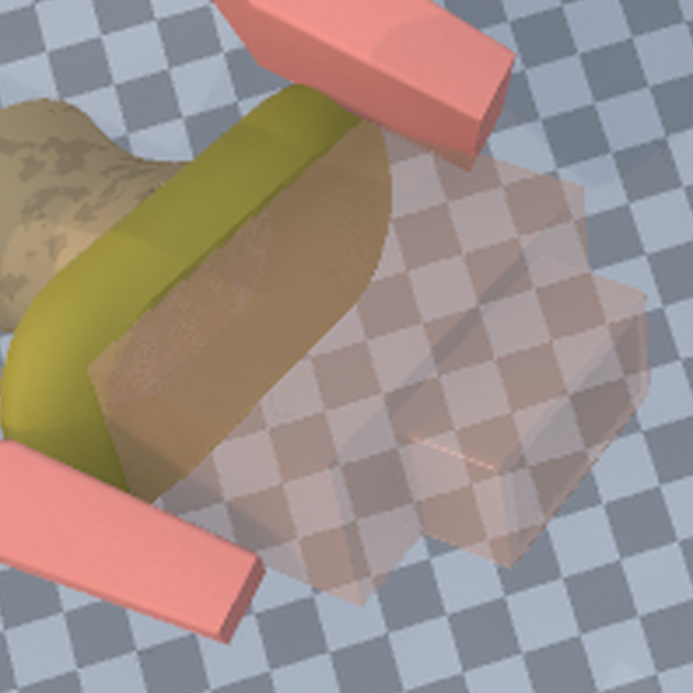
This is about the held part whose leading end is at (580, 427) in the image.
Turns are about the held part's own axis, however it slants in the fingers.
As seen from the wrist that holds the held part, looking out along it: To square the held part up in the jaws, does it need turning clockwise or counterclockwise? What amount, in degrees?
27° clockwise

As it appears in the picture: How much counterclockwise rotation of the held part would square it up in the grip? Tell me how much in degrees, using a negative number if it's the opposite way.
27

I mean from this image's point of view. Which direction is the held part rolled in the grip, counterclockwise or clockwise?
clockwise
